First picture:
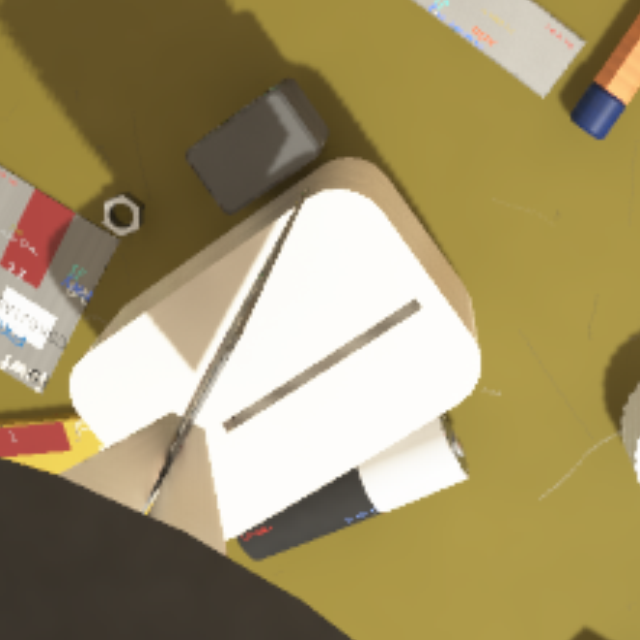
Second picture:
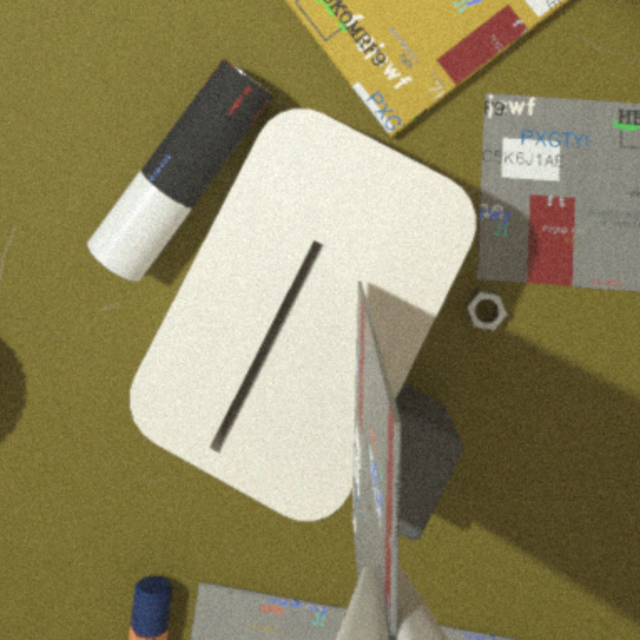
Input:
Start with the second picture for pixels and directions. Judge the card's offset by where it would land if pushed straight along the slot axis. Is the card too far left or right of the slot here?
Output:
right

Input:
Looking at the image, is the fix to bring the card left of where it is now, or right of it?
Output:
The fix is to bring it left.

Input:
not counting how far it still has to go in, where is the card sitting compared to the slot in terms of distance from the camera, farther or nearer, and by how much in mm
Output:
farther, 10 mm

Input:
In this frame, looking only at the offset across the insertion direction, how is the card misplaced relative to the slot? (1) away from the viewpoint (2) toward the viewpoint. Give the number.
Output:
1

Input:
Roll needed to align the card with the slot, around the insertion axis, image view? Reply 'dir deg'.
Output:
cw 25

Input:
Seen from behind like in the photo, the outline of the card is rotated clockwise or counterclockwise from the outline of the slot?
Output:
counterclockwise
